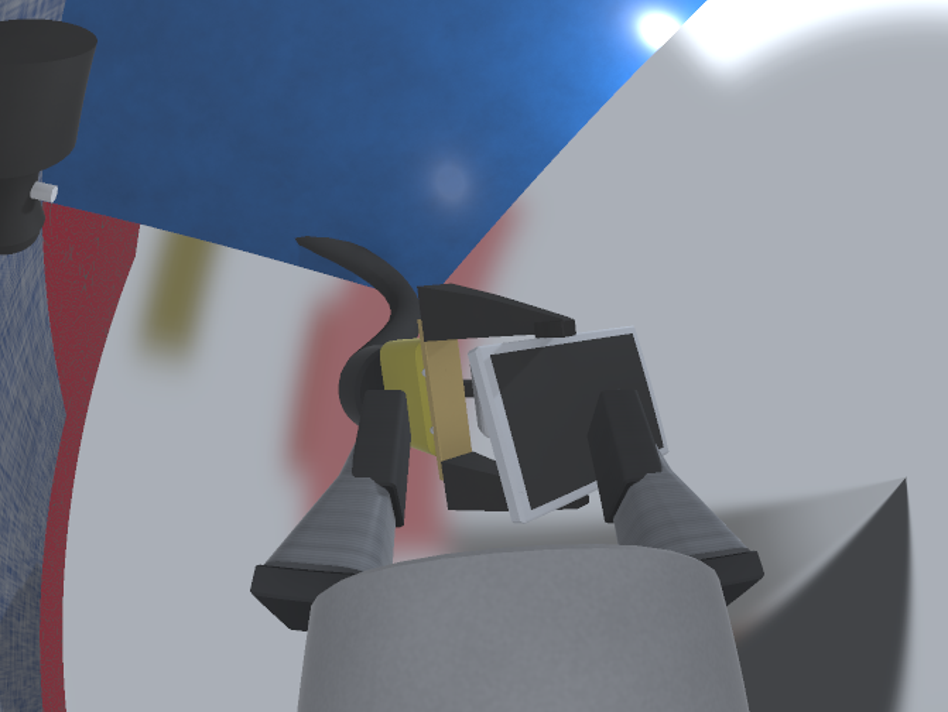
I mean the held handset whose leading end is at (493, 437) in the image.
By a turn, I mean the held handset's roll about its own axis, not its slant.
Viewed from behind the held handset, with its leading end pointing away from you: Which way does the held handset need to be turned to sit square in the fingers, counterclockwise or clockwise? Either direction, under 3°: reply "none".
Counterclockwise
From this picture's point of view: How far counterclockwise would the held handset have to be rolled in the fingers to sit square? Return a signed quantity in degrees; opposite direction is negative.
-16
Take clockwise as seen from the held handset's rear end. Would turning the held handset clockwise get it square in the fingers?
No
